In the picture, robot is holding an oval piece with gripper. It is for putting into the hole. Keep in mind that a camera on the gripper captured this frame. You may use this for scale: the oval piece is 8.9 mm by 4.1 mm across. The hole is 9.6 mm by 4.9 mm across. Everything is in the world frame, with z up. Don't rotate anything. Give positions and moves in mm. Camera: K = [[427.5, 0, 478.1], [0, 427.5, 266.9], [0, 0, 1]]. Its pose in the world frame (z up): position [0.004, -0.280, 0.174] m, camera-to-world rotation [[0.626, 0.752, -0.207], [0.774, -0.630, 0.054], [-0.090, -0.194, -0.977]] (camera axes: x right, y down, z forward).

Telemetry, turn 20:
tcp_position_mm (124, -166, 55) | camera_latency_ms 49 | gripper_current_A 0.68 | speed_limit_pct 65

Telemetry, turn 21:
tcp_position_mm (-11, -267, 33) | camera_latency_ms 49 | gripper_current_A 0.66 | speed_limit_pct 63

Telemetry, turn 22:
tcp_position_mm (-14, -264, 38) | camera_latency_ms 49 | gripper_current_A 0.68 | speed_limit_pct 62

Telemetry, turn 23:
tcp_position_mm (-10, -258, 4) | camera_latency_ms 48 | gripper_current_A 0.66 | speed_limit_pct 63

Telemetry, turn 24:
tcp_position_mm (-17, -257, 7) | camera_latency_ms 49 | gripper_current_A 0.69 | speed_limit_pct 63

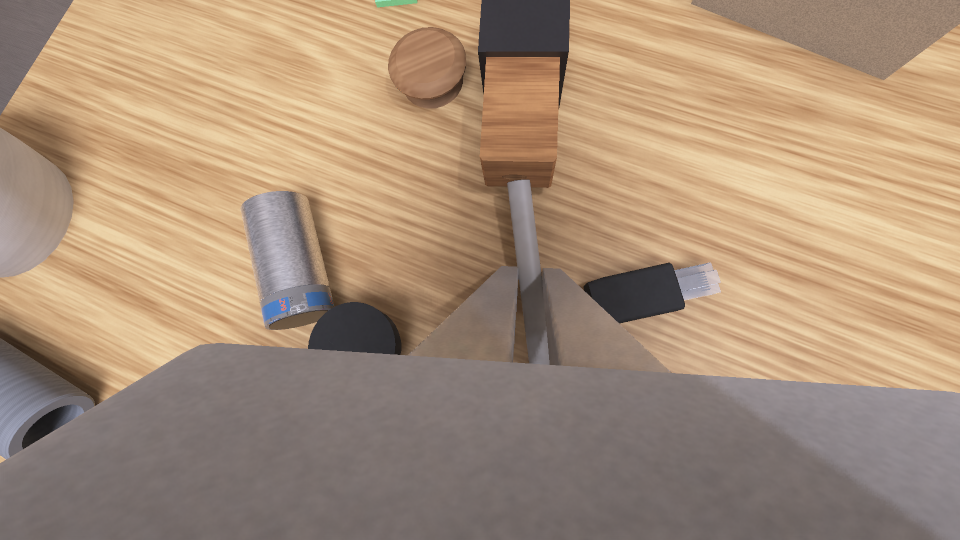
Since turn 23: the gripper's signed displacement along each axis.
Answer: (-7, 1, 3)

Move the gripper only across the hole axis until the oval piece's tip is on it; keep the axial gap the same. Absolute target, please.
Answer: (-18, -258, 9)
